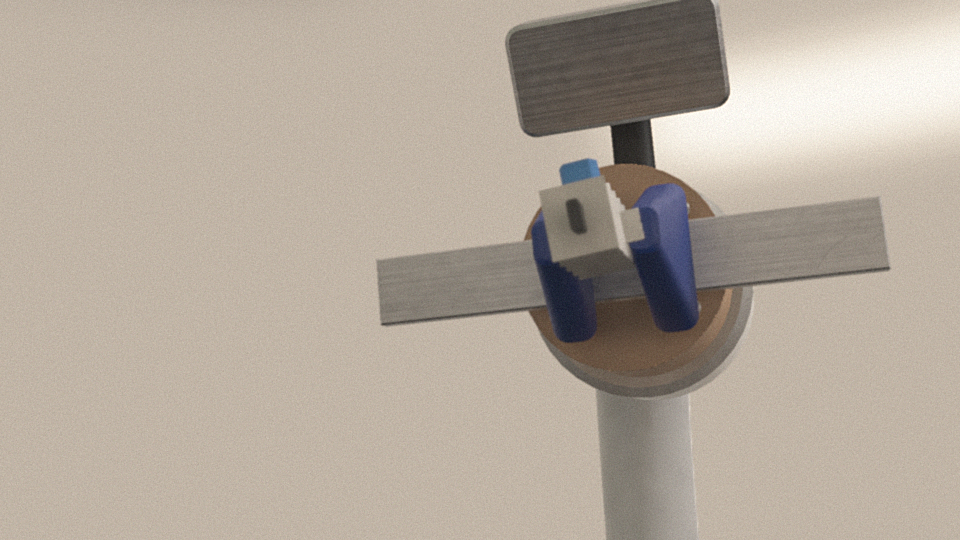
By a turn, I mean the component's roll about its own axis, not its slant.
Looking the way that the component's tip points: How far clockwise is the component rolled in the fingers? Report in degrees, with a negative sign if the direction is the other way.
6

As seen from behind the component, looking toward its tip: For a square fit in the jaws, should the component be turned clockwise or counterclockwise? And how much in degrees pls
counterclockwise, 6°

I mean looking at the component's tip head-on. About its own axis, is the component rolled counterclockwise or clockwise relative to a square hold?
counterclockwise

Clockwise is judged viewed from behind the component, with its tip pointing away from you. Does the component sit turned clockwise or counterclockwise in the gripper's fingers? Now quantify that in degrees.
clockwise, 6°
